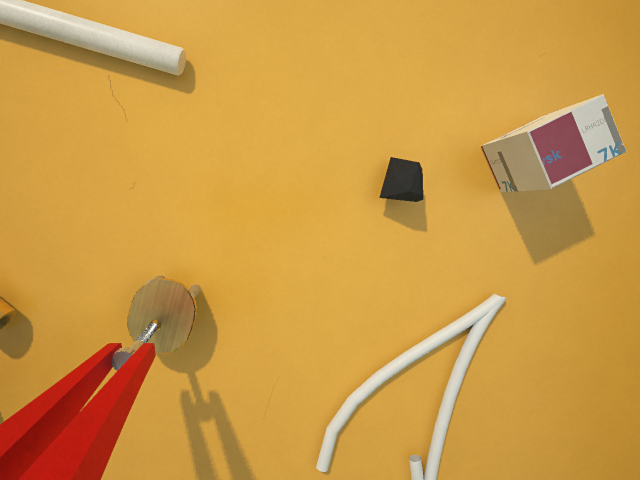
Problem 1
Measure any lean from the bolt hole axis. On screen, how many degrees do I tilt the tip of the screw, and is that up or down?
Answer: 11°, down

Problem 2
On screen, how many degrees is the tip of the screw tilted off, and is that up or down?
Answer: 11°, up

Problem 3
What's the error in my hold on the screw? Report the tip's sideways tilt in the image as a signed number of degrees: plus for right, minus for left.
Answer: 4°
